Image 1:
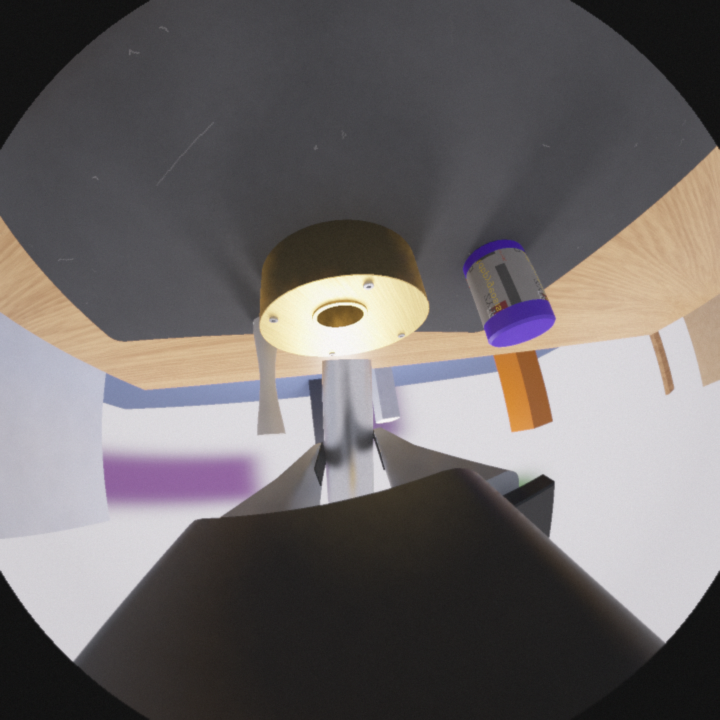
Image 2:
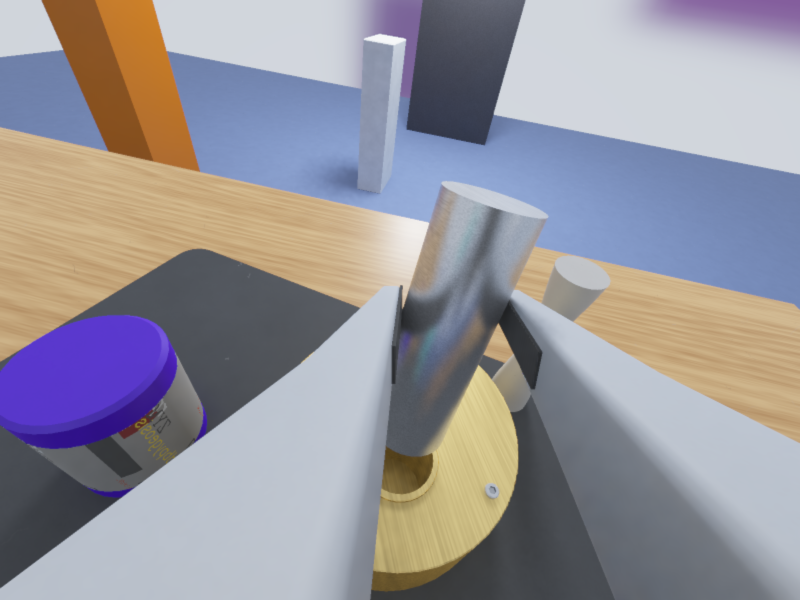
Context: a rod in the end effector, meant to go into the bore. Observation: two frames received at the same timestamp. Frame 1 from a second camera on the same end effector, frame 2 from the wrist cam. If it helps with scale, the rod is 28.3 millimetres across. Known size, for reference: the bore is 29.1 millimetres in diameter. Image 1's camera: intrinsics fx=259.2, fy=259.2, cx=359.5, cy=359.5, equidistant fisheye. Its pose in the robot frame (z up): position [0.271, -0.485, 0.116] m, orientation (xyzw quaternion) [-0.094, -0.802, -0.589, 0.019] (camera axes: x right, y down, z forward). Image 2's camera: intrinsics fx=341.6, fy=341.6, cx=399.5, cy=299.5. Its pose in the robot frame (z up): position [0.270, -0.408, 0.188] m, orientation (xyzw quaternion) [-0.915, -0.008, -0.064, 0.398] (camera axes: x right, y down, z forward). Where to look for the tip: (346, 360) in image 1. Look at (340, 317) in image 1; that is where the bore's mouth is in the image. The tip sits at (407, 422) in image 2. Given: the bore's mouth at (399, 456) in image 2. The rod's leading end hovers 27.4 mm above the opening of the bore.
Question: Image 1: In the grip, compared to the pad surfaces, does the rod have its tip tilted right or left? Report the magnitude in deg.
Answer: 14 deg right
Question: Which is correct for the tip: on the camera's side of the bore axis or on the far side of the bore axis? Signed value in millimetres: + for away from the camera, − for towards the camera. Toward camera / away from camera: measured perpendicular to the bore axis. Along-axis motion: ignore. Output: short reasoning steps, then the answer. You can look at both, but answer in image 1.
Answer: Image 1: tip at (346, 360), bore at (340, 317)
Image 2: tip at (407, 422), bore at (399, 456)
Let g be the gap along the axis, d the offset away from image 1's camera, and s the offset to the right in image 1
s ≈ 0.4 mm
In image 1 it looks 24.8 mm out along the axis: 0.88 g + 0.47 d = 24.8
In image 2 it looks 11.9 mm out along the axis: 0.4 g + 0.9 d - 0.16 s = 11.9
Solving: g = 27.6 mm, d = 1.0 mm
Answer: +1.0
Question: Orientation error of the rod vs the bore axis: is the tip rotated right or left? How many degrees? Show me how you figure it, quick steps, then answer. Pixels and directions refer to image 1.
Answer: Tip at (346, 360)
50 mm back along its center line: (349, 446)
If it were straight, that would be at (359, 449)
The difference has a component of 10.0 px left
At about 1.8 px/mm, that's 10.0 / 1.8 = 5.6 mm
Its tail end leans asin(5.6 / 50) = 6° that way, so its tip points right
Answer: 6 deg right
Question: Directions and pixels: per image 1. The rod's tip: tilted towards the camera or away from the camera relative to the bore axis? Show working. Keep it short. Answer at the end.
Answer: If it were straight, the rod would be seen about 72° from end-on
It's seen about 87° from end-on
Its tail end leans 87 - 72 = 15° away from the camera, so its tip points towards the camera
Answer: Towards
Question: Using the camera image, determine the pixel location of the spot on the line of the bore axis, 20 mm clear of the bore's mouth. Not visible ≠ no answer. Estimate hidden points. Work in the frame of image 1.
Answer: (344, 347)
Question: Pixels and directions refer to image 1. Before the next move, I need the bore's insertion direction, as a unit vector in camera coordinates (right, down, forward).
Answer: [-0.14, -0.94, 0.31]
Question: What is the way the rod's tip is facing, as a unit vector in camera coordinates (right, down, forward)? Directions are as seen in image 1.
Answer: [-0.02, -1.00, 0.06]
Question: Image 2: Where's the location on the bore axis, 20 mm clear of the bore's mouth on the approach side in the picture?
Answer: (405, 434)
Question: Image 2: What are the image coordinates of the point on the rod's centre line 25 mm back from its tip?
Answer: (427, 371)
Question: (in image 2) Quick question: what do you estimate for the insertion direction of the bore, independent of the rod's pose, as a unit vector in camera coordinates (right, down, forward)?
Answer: [-0.12, 0.73, 0.67]
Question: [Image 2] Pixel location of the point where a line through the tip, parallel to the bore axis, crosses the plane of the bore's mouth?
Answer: (398, 453)
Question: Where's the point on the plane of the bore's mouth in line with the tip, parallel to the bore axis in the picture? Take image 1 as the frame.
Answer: (341, 317)
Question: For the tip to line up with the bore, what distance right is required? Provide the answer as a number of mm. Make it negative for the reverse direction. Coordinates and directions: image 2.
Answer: +0.6
